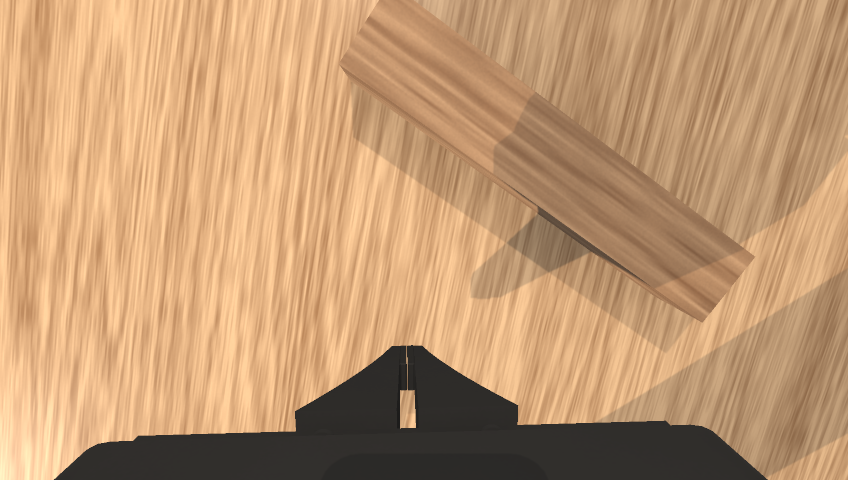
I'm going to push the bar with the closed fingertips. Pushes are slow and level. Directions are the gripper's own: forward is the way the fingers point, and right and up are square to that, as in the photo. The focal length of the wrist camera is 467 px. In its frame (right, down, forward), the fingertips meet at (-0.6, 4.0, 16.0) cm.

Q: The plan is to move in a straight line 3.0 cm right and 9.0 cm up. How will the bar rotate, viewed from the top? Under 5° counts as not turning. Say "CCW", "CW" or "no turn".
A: CW

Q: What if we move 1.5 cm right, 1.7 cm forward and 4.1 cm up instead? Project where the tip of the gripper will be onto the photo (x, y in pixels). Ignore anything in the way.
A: (446, 230)

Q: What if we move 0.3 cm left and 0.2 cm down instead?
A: (397, 362)
